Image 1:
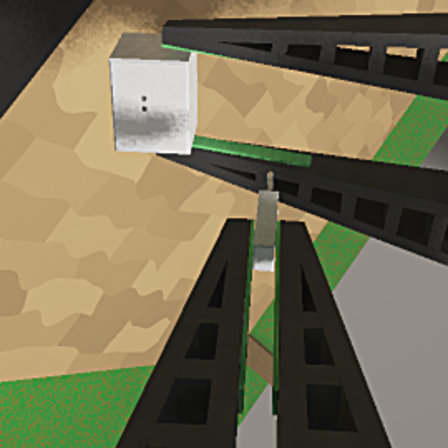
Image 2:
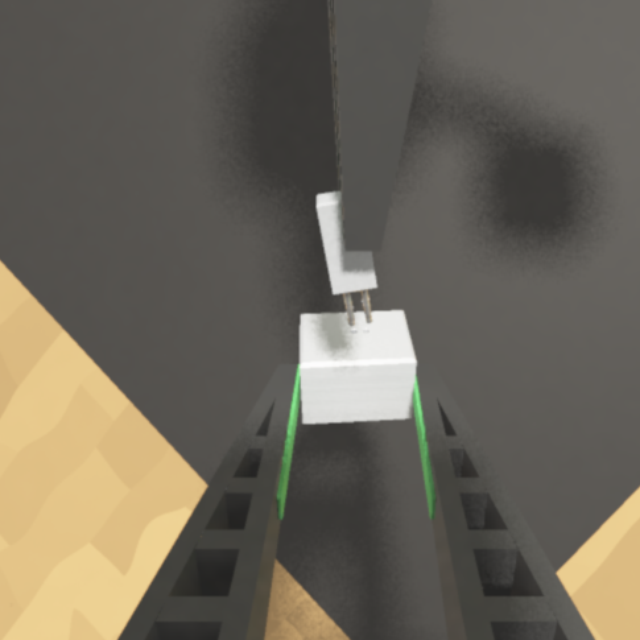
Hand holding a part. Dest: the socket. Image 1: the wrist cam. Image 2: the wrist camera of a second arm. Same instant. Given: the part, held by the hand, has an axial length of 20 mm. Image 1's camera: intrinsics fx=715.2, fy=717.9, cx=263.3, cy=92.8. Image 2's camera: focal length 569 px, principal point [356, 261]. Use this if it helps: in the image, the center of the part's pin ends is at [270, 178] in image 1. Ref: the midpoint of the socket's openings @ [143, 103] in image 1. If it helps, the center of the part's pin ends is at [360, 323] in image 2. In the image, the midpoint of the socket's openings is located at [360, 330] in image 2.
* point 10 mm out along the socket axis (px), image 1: [135, 125]
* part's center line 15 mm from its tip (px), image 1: [265, 235]
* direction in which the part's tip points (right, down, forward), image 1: [0.07, -0.56, 0.82]
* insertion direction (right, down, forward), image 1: [0.03, -0.44, 0.90]
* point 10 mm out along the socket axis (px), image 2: [360, 291]
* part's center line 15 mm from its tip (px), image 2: [345, 232]
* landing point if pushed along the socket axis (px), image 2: [358, 436]
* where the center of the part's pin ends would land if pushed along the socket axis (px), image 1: [272, 120]

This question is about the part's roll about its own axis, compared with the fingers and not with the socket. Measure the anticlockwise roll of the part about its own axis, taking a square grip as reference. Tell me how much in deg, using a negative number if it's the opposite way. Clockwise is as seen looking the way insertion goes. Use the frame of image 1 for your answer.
0

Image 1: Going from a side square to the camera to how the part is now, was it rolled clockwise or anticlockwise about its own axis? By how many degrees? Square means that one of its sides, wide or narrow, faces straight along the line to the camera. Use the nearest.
Unclear from this view: probably between 22° clockwise and 6° anticlockwise. I'd look again from closer, or from another side.

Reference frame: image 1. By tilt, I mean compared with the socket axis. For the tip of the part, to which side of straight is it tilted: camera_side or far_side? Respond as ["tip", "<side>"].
["tip", "camera_side"]

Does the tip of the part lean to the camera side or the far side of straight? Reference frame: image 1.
It leans to the camera side, by 9°.
